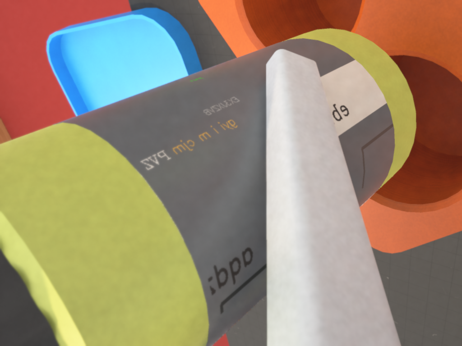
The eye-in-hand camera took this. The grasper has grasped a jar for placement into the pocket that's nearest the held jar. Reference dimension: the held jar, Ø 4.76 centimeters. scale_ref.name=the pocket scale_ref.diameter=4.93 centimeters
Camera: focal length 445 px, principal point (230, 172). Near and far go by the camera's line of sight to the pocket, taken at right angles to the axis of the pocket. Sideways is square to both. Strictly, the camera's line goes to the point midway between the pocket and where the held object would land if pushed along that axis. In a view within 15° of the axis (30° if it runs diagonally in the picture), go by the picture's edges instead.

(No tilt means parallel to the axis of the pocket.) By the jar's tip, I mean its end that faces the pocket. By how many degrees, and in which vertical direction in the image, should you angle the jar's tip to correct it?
2° down
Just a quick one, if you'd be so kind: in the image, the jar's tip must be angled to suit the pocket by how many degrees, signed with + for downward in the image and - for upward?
+2°
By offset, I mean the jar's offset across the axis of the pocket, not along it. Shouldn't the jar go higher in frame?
No
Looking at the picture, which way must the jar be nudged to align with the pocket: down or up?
Down
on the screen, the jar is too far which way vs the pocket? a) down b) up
b
